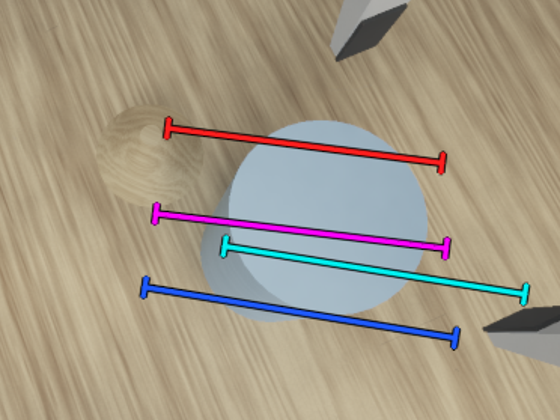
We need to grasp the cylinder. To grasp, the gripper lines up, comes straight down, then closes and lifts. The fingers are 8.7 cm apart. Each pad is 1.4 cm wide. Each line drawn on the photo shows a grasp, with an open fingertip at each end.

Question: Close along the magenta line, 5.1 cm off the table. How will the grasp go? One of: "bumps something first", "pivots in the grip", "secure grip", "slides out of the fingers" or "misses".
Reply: secure grip
